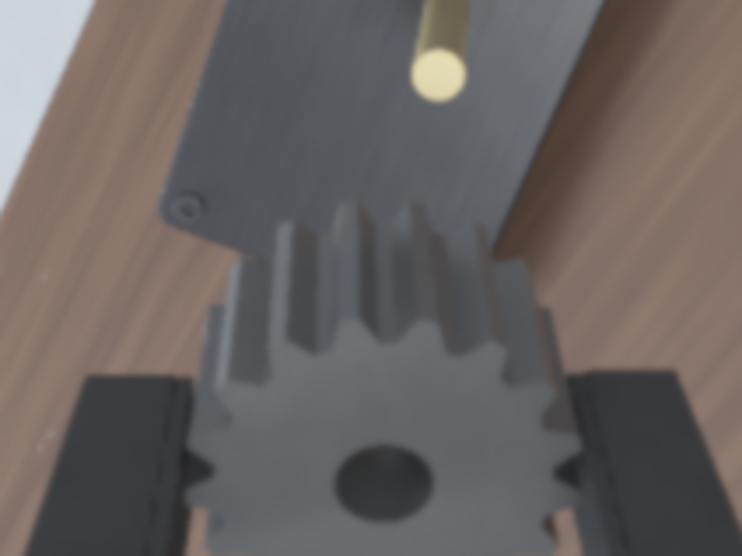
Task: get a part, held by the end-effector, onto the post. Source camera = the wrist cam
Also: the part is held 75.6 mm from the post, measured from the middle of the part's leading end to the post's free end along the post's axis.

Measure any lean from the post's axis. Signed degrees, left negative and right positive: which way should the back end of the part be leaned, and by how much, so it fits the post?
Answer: -6°

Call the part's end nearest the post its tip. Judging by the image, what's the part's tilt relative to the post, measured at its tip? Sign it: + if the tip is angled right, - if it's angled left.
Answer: -6°

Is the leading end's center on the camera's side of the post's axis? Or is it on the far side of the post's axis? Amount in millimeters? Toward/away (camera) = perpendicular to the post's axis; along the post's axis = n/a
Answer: far side, 3.2 mm

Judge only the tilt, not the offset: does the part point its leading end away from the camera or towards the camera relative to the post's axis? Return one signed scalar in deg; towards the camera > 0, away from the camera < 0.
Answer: 6

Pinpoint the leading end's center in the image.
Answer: x=379, y=353

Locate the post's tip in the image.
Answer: x=438, y=75

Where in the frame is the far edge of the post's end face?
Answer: x=434, y=99

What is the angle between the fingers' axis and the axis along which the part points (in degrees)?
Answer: 0°

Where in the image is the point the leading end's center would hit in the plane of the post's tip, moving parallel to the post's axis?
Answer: x=420, y=95

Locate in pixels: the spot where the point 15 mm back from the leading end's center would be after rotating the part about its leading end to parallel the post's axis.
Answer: x=365, y=439
